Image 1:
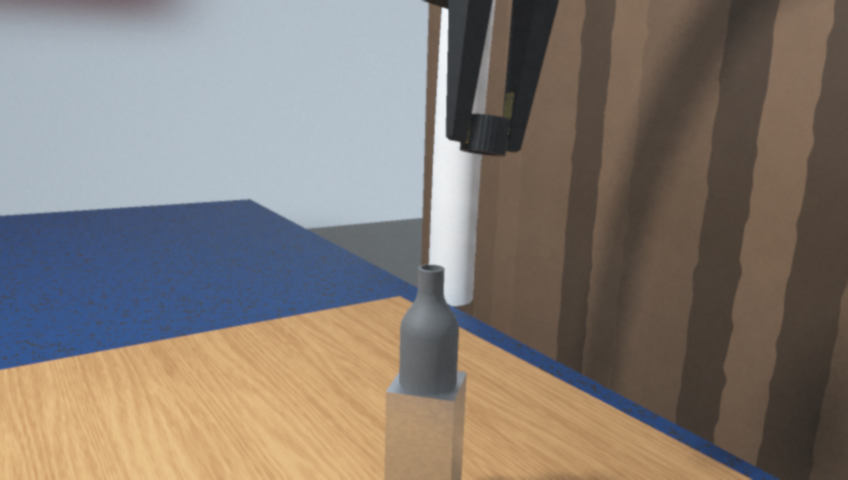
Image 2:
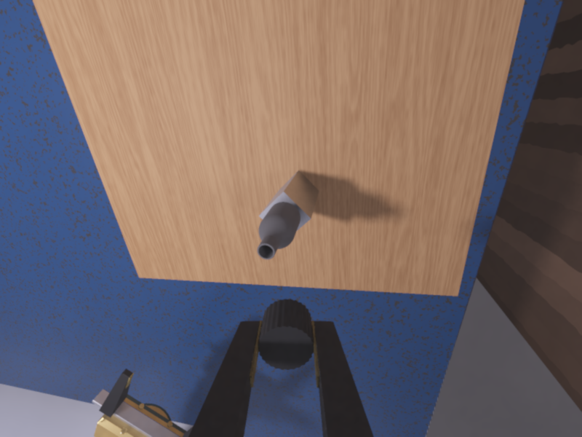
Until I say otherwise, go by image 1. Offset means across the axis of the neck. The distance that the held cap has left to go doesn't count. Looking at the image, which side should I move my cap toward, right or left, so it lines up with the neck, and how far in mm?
Left, 18.1 mm
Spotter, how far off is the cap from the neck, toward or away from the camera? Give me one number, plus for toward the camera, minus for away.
-11.2 mm
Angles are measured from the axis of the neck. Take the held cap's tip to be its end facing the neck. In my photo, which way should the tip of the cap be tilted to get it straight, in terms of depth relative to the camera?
Away from the camera
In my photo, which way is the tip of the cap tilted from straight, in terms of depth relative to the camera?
Toward the camera
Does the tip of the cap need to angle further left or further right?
Further right
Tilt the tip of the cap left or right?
Right
